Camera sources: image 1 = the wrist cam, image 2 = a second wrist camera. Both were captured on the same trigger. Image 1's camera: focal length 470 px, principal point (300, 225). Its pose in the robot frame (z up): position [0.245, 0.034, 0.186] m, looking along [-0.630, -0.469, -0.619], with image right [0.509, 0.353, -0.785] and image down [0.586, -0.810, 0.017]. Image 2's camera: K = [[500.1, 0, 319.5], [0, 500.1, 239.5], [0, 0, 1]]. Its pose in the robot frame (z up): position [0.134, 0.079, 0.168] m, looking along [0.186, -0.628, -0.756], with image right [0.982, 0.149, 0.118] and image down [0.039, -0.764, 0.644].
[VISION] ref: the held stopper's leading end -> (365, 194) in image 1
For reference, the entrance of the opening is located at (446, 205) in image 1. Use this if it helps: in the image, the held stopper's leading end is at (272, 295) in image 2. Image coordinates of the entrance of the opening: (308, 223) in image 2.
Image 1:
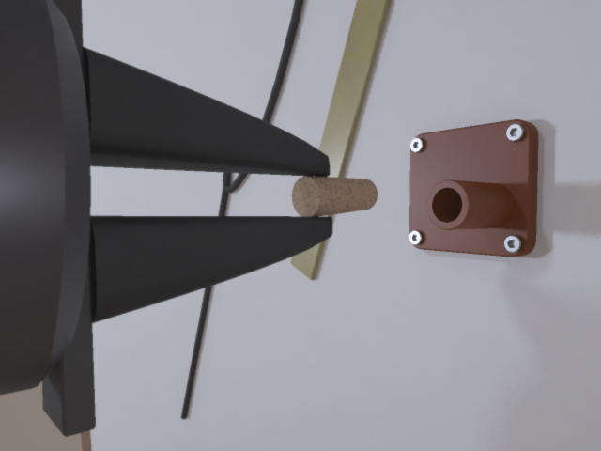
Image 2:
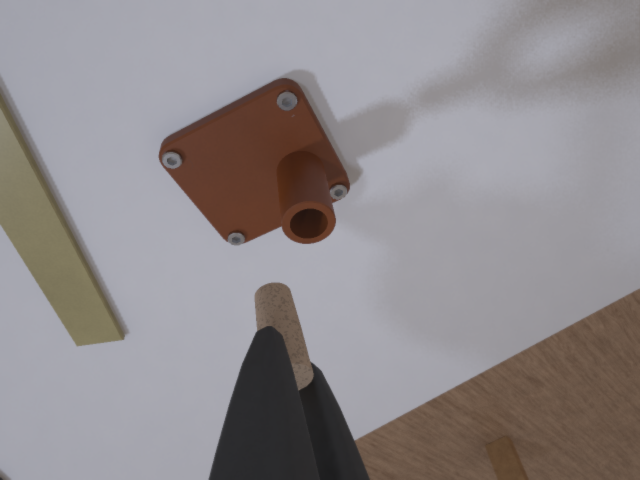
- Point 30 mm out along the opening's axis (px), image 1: (391, 204)
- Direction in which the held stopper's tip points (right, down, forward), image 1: [0.74, -0.07, 0.67]
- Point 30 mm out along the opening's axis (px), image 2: (319, 288)
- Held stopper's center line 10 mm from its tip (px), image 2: (277, 321)
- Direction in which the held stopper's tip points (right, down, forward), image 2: [-0.20, -0.65, 0.73]
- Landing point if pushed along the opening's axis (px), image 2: (268, 233)
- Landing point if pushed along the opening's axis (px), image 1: (417, 196)
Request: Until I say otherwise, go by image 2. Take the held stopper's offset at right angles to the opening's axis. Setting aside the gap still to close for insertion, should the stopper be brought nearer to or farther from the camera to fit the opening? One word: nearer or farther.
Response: nearer
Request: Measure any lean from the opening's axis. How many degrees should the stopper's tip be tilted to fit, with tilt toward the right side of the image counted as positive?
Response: 5°
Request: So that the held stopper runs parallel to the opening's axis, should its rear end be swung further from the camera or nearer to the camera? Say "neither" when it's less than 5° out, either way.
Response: neither
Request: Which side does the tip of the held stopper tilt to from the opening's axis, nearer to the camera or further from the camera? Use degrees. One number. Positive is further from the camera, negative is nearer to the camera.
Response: -1
